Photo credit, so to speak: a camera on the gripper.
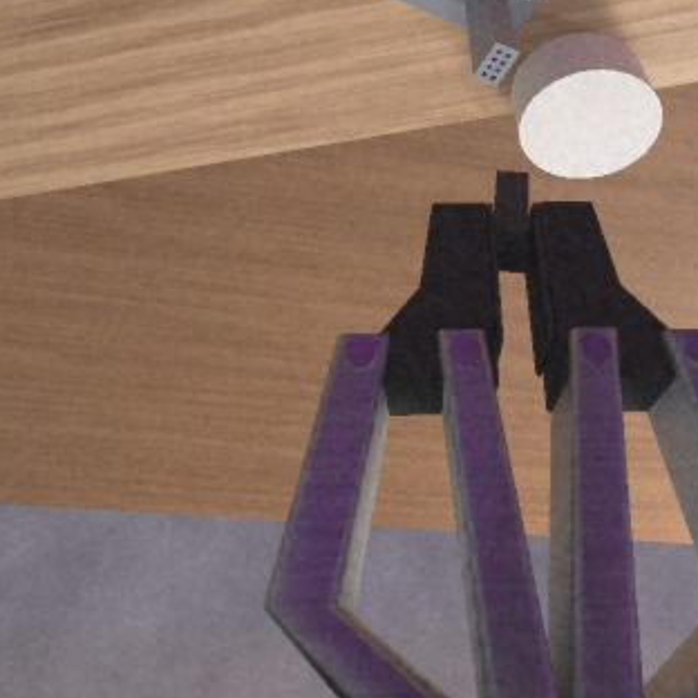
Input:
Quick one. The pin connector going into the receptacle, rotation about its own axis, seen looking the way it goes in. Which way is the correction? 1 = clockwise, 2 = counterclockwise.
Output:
1
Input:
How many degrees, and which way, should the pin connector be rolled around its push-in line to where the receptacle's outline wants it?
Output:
27° clockwise.
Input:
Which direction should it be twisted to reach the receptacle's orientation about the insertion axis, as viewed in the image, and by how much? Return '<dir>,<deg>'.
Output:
clockwise,27
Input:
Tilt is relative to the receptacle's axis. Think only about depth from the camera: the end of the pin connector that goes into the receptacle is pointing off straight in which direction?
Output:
Away from the camera
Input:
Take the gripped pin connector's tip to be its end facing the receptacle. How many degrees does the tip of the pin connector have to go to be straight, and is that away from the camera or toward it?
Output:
5°, toward the camera
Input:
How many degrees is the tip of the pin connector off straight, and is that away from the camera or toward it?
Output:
5°, away from the camera
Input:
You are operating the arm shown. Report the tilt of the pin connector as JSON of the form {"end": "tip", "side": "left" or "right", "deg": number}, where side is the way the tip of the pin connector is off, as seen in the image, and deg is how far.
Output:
{"end": "tip", "side": "right", "deg": 7}
